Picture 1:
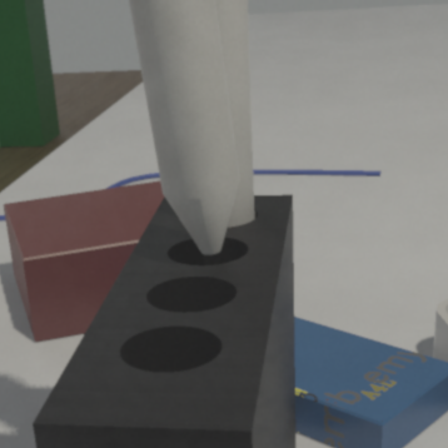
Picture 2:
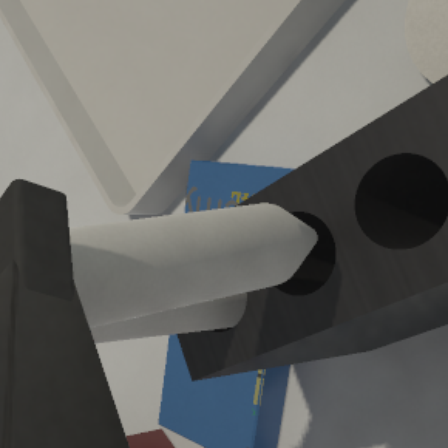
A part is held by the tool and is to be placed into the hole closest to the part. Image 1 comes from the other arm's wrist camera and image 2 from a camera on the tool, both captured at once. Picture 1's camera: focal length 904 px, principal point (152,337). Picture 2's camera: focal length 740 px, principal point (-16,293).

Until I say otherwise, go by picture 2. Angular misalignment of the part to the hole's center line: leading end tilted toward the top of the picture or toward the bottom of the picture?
Up
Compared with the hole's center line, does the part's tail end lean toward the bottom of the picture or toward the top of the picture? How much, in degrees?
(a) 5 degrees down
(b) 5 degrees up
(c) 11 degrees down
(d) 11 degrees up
a
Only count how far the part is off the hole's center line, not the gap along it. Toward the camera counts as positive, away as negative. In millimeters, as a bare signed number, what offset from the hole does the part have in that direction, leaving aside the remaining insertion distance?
3.5
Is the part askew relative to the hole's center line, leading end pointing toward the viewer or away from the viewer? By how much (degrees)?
Away, 2 degrees
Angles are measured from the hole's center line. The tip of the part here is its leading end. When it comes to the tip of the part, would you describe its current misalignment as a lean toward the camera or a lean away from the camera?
Away
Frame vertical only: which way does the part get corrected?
Toward the bottom
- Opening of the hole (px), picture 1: (207,250)
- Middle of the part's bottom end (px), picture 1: (211,251)
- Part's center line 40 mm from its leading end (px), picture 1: (177,34)
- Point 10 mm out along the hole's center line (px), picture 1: (204,201)
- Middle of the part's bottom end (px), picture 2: (308,237)
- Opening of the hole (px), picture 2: (296,253)
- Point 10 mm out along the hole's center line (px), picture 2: (262,255)
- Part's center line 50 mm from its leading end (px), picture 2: (110,272)
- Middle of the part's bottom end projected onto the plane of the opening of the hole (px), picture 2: (313,237)
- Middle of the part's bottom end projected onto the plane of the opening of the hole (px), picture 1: (211,258)
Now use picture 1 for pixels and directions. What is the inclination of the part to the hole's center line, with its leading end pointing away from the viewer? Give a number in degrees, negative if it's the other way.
-1
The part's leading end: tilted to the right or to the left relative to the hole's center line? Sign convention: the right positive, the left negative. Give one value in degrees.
6
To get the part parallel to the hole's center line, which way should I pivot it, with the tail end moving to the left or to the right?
Right
